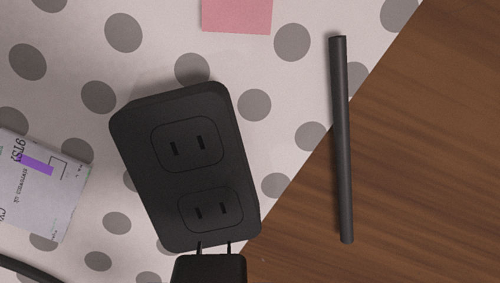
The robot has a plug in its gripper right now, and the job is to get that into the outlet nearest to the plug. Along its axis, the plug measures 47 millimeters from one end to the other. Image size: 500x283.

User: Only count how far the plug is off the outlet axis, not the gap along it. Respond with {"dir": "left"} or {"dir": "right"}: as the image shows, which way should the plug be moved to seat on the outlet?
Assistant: {"dir": "left"}
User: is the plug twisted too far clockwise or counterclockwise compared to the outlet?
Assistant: clockwise
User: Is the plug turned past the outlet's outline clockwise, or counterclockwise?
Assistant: clockwise
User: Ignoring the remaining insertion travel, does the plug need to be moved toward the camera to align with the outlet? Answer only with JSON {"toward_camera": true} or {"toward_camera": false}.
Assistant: {"toward_camera": true}
